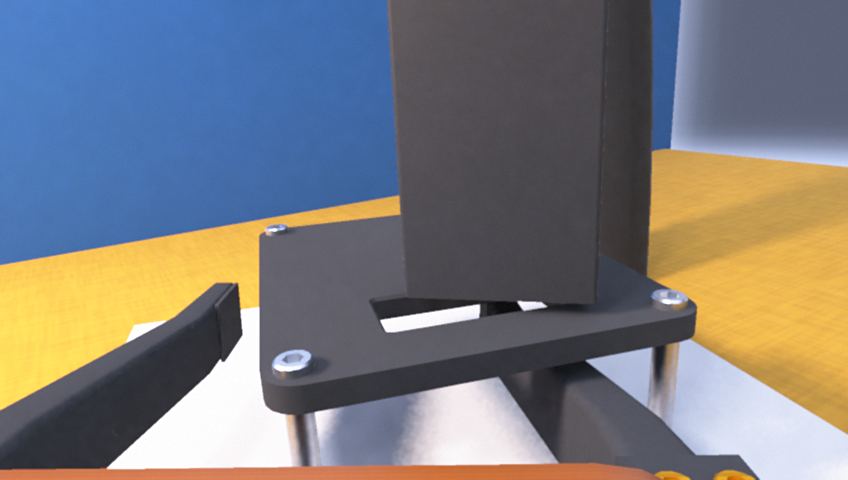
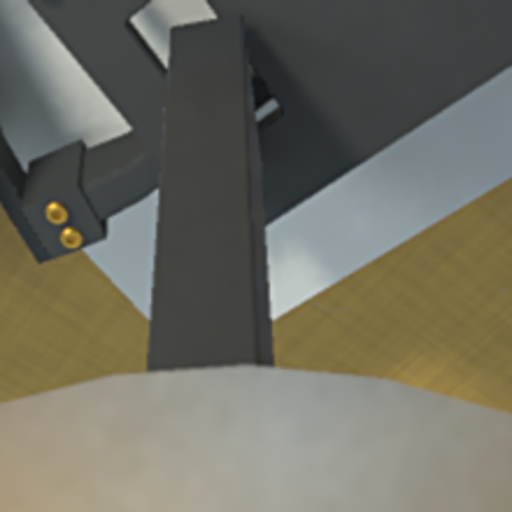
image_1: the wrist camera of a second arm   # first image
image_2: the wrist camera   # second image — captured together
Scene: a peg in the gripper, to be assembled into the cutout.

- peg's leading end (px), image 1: (501, 285)
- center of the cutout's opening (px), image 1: (468, 300)
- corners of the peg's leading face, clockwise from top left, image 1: (421, 270), (592, 274), (597, 304), (404, 297)
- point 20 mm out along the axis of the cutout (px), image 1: (465, 204)
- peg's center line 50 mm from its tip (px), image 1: (497, 22)
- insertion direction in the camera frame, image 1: [0.05, 0.96, 0.28]
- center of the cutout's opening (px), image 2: (206, 70)
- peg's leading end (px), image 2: (218, 103)
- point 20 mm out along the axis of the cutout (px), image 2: (206, 111)
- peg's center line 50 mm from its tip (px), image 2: (219, 222)
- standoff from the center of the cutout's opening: 0.28 cm
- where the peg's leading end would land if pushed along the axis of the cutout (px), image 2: (218, 98)
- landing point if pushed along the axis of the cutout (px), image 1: (501, 298)

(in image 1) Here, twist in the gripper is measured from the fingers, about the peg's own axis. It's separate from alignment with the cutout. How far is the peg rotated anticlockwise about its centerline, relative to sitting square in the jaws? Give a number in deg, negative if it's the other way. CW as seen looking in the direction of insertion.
10

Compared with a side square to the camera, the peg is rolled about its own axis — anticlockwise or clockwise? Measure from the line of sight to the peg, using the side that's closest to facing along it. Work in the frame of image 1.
clockwise

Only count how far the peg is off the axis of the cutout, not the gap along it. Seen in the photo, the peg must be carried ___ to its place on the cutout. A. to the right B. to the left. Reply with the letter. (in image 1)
B

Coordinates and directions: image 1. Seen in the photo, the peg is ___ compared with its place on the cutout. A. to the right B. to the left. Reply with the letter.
A

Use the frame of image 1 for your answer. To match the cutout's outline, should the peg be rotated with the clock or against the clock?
against

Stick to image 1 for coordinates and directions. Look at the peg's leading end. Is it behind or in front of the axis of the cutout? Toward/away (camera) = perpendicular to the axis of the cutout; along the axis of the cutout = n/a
behind

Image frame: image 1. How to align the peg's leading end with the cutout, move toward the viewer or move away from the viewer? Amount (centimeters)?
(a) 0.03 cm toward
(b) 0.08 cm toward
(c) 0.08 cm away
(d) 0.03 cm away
b

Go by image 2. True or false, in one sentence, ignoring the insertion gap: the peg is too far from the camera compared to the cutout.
True, it is too far from the camera.
